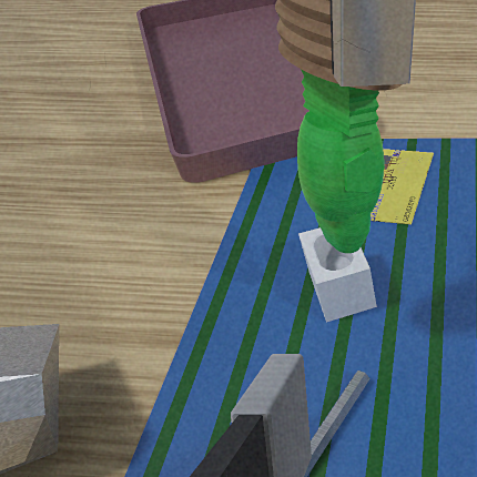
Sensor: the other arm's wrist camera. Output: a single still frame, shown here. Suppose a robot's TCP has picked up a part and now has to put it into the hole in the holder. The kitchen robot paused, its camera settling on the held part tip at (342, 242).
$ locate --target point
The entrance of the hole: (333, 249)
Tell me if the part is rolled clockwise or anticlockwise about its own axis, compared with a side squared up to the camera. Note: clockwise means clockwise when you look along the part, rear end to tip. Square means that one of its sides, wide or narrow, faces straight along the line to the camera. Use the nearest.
Anticlockwise
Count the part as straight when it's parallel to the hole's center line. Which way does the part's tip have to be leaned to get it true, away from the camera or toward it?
Away
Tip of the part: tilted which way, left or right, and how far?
8.8° to the left
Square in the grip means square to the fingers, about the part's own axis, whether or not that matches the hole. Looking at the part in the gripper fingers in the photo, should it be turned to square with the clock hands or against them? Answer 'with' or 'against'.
with
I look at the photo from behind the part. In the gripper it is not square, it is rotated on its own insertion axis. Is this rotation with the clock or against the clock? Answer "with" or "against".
against
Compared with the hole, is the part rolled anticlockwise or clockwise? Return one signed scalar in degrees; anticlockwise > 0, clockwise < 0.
+17.9
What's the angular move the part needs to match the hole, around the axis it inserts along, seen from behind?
17.9 degrees clockwise
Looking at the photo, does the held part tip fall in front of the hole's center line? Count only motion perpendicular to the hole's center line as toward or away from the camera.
Yes
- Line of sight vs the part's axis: 57.3°
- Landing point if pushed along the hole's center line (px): (353, 292)
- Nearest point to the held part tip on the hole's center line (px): (321, 199)
